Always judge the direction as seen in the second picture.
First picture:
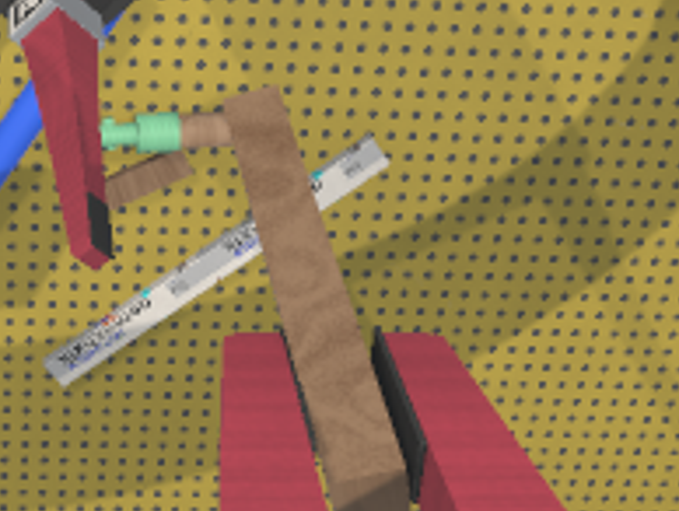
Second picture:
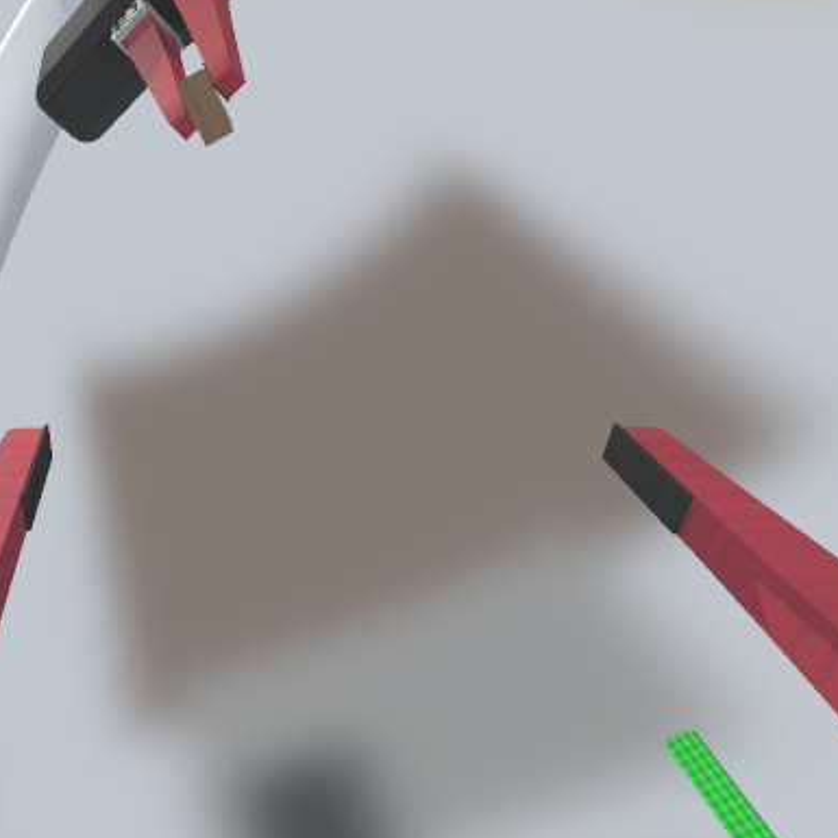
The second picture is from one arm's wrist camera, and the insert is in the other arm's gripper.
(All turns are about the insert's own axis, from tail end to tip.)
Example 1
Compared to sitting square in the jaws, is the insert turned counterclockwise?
No

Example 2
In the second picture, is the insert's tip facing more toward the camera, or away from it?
Toward

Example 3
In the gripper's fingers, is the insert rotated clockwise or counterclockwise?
Clockwise
